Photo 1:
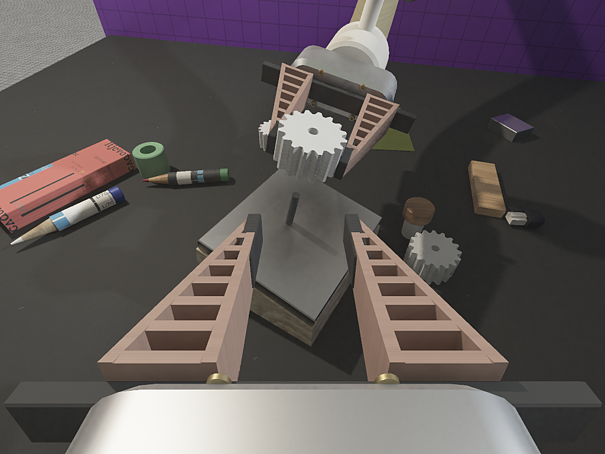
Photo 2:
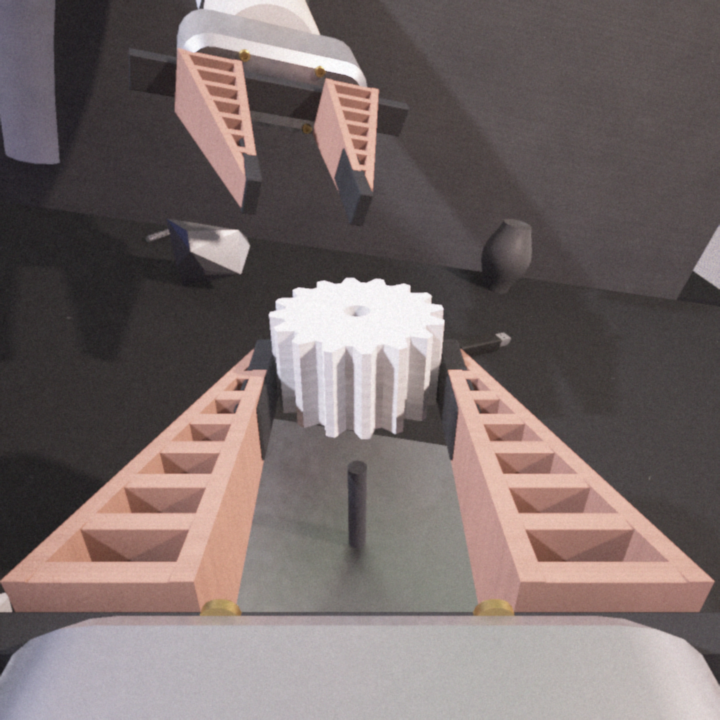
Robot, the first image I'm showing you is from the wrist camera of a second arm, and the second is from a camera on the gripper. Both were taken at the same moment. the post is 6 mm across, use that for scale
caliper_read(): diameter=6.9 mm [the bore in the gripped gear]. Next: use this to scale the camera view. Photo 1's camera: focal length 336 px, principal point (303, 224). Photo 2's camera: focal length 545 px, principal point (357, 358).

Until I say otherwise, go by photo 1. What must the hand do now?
Shift the gripped gear 1 mm left and 3 mm towards the camera. Then slide it straight on.
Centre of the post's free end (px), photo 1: (296, 194)
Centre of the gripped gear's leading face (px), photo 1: (305, 160)
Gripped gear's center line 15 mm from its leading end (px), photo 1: (310, 141)
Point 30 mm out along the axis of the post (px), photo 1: (304, 163)
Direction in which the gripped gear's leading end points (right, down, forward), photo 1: [-0.19, 0.61, 0.77]
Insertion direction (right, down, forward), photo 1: [-0.19, 0.61, 0.77]
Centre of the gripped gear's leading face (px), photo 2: (357, 388)
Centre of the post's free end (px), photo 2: (357, 467)
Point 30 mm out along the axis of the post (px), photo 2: (357, 383)
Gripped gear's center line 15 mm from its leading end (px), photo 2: (357, 339)
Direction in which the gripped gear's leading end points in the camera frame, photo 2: [0.00, 0.86, 0.50]
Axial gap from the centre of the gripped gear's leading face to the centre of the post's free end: 31 mm
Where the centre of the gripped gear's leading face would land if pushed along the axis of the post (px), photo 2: (357, 474)
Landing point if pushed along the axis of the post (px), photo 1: (297, 191)
